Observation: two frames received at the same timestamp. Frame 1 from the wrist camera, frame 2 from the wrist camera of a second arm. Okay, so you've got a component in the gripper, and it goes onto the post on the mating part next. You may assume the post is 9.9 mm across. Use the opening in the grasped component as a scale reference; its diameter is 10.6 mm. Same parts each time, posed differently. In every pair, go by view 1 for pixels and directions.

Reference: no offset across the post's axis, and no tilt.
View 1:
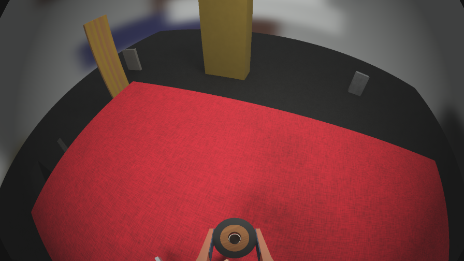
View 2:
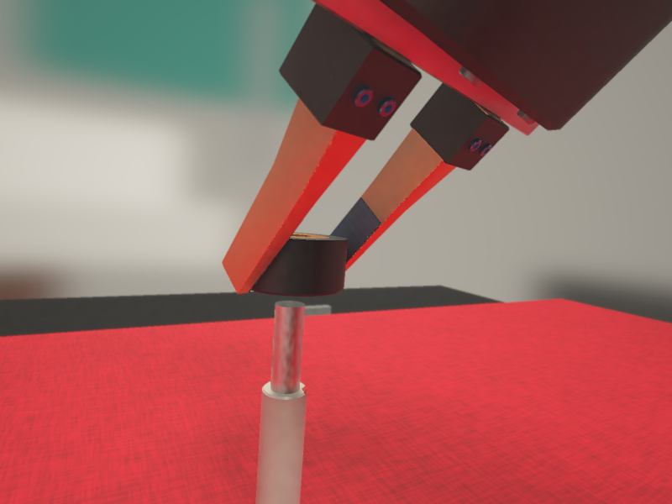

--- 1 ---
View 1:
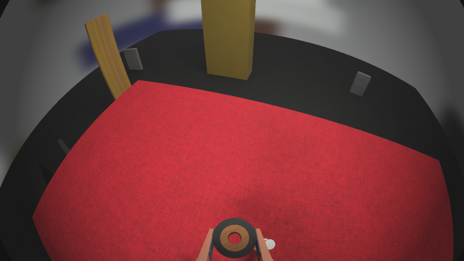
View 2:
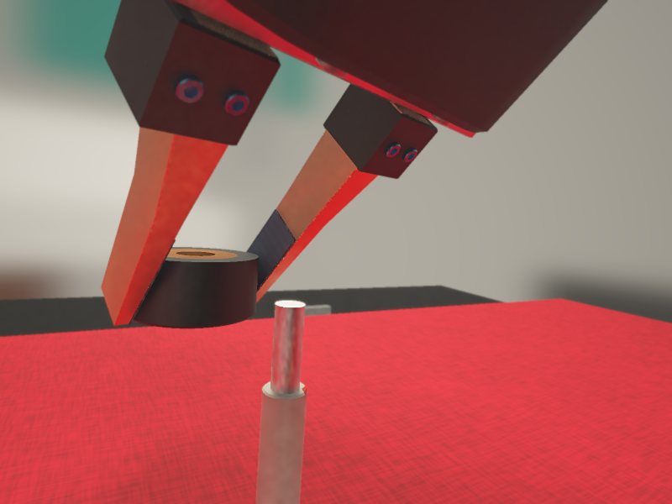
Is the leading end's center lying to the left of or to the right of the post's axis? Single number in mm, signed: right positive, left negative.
-31.1

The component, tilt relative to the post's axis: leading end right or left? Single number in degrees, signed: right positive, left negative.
0

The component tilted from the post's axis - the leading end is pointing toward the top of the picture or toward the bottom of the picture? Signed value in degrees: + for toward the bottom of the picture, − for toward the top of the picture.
0

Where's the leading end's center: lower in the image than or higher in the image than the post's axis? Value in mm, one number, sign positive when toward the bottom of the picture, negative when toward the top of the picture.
-6.9

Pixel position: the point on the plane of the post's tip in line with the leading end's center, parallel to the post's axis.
(234, 238)

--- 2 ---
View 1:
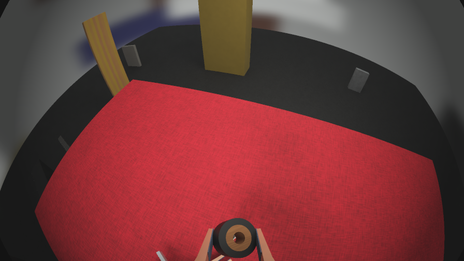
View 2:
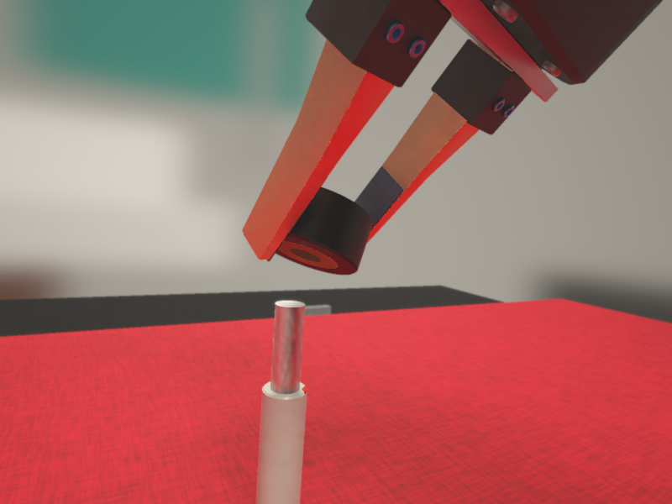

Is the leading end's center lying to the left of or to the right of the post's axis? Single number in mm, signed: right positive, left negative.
0.3

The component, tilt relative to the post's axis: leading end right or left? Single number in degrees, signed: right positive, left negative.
-25

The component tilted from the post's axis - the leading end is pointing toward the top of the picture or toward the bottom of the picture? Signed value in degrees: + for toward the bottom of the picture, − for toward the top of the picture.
2

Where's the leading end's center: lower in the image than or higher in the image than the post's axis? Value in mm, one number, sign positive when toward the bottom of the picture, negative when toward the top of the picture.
5.2

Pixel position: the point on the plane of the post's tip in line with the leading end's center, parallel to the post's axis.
(230, 239)

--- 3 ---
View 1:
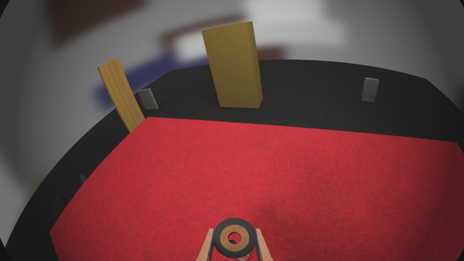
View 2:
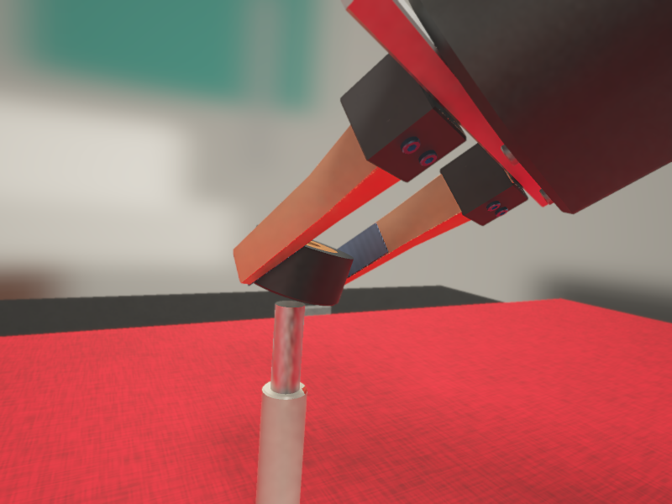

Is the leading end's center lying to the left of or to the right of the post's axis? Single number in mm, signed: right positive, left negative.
3.9

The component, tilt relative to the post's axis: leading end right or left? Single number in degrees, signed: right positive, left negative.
-10

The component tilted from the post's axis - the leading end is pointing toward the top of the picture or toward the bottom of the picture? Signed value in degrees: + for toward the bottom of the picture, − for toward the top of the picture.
-11

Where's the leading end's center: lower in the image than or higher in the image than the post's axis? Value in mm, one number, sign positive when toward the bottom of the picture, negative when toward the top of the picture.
-4.5

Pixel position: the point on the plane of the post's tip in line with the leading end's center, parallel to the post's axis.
(235, 239)

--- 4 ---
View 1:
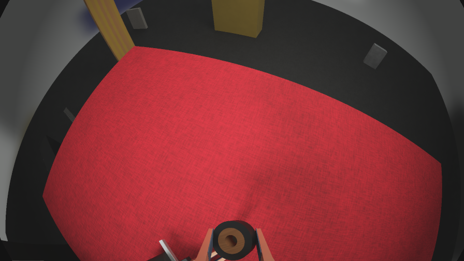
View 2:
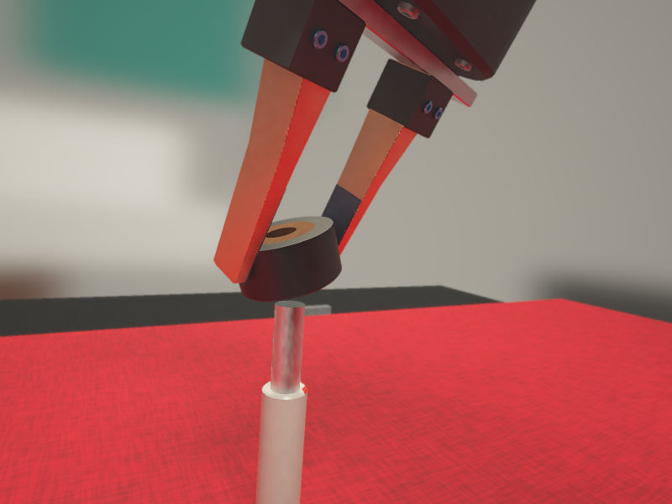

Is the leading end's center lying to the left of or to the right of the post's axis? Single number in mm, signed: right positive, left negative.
3.0

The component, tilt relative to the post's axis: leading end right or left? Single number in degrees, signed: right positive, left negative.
20

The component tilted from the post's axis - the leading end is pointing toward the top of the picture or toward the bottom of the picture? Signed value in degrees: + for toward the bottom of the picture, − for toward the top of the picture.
4

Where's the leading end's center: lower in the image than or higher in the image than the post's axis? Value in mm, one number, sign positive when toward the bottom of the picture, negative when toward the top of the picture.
-2.7

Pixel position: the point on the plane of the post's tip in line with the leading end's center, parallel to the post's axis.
(237, 236)

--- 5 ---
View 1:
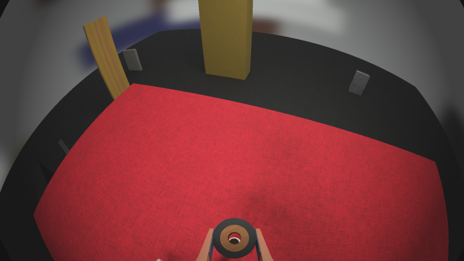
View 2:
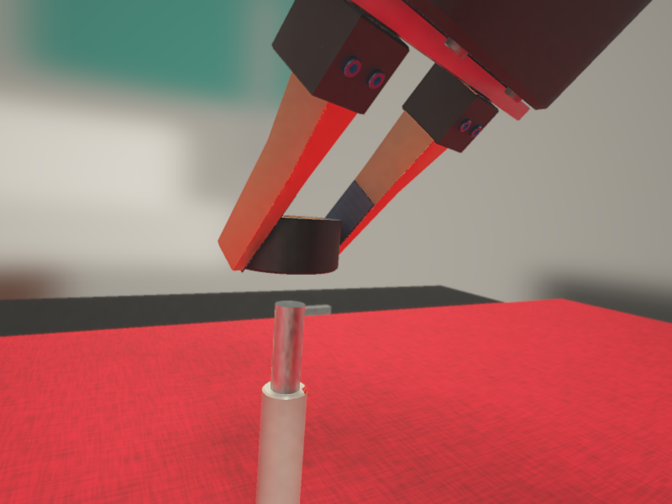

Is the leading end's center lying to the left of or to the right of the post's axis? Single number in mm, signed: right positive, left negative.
0.8

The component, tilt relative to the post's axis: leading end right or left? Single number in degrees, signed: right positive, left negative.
0

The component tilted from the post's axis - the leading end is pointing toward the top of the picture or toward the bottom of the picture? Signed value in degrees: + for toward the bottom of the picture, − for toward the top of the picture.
0

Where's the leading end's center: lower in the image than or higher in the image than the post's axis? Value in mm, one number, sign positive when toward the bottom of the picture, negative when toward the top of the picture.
-3.9

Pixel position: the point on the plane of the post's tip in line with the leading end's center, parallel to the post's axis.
(234, 239)
